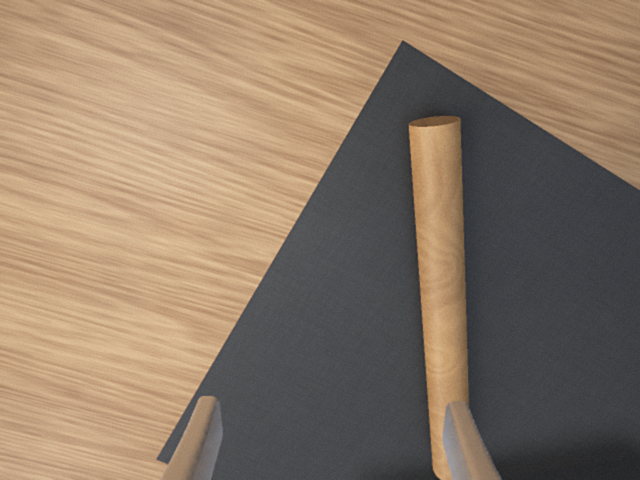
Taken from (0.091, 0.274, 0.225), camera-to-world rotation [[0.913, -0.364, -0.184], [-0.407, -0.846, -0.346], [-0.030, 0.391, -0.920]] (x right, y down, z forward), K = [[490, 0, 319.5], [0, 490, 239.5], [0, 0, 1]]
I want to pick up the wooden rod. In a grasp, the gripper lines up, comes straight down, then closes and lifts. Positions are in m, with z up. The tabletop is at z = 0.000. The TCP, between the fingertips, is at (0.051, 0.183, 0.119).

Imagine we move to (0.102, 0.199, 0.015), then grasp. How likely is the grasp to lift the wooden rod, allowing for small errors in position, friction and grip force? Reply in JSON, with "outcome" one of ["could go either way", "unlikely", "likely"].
{"outcome": "could go either way"}
